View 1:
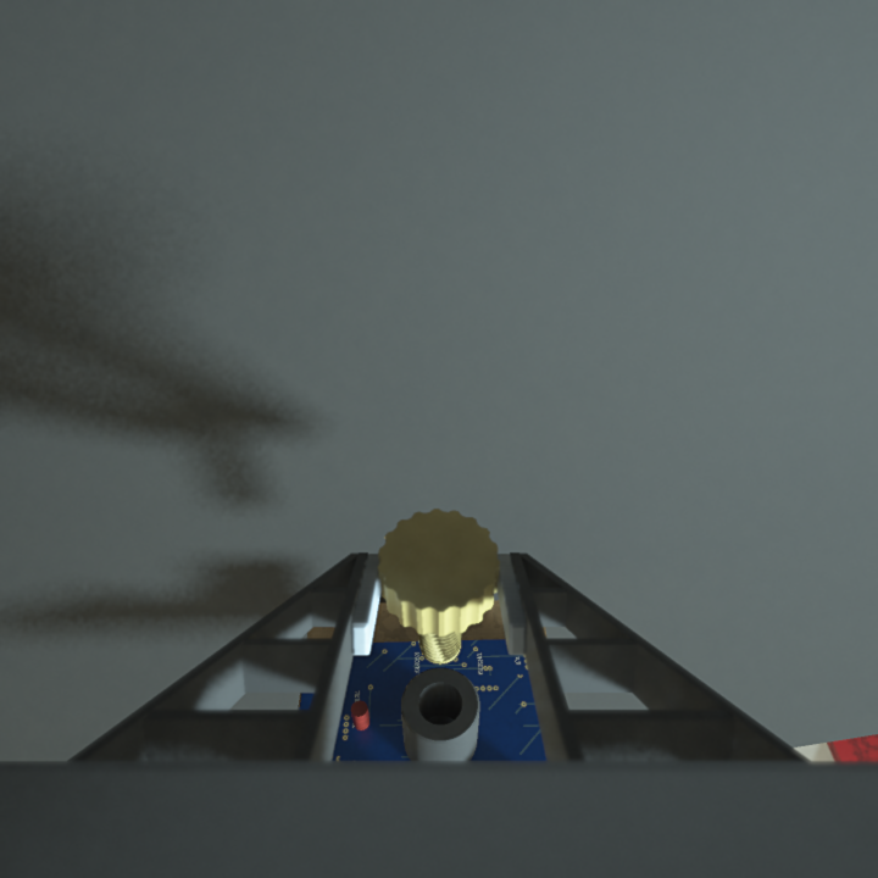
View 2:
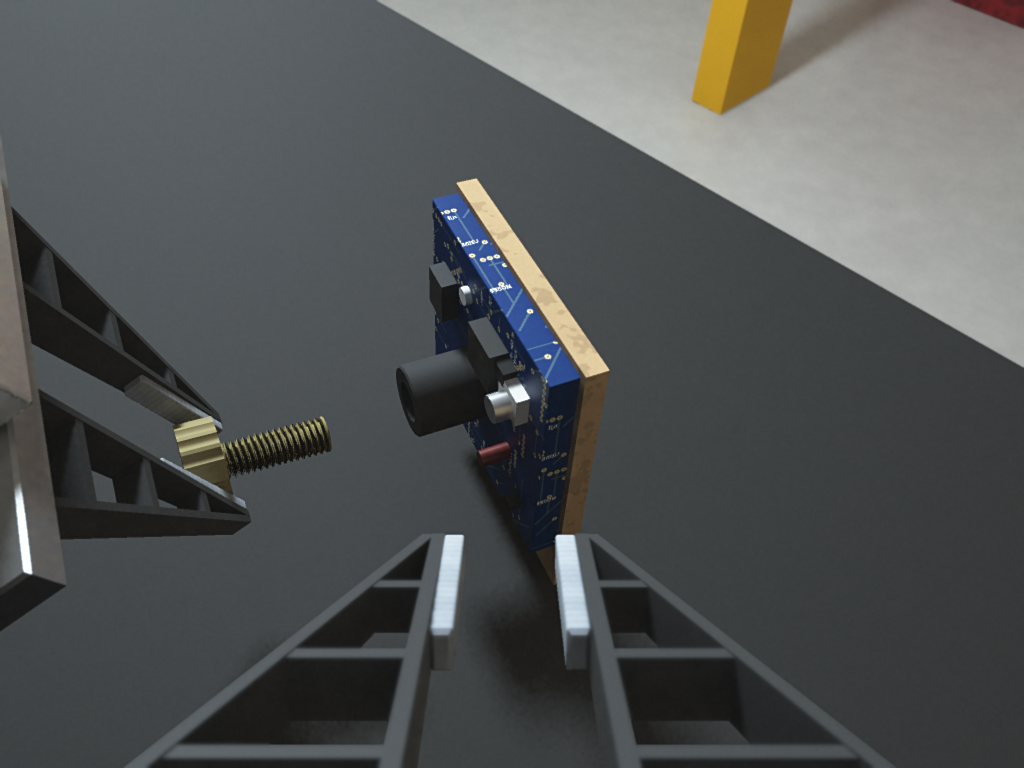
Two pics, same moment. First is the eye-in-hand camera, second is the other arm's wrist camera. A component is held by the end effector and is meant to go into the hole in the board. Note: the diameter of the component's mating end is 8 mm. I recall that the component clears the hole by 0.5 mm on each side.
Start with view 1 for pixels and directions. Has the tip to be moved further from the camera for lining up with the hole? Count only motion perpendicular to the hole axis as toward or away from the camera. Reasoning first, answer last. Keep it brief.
View 1: tip at x=440, y=644, hole at x=440, y=703
View 2: tip at x=326, y=433, hole at x=407, y=401
Let g be the gap along the axis, d the offset away from view 1's camera, and s the offset to the right in view 1
s ≈ -0.1 mm
In view 1 it looks 10.2 mm out along the axis: 0.43 g + 0.9 d = 10.2
In view 2 it looks 18.3 mm out along the axis: 0.98 g + 0.15 d + 0.12 s = 18.3
Solving: g = 18.3 mm, d = 2.6 mm
Answer: No
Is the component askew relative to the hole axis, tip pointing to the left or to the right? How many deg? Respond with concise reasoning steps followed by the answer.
Tip at x=440, y=644
20 mm back along its center line: x=439, y=588
If it were straight, that would be at x=440, y=582
The difference has a component of 1.0 px to the left
At about 5.97 px/mm, that's 1.0 / 5.97 = 0.2 mm
Its rear end leans asin(0.2 / 20) = 1° that way, so its tip points to the right
Answer: 1° right
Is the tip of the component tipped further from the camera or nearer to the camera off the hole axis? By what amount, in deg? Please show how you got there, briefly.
If it were straight, the component would be seen about 30° from end-on
It's seen about 27° from end-on
Its rear end leans 30 - 27 = 3° nearer to the camera, so its tip points further from the camera
Answer: 3° further
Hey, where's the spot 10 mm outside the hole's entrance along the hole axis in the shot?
x=440, y=679
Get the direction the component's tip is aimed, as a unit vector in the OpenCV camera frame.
[0.01, 0.69, 0.72]
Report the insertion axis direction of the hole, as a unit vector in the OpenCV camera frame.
[0.00, 0.73, 0.68]
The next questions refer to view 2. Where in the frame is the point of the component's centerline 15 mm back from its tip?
x=256, y=452
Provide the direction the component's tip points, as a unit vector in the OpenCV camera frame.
[0.90, -0.24, 0.35]
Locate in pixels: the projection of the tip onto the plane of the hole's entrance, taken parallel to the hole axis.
x=408, y=409
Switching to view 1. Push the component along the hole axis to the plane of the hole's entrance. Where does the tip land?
x=440, y=691
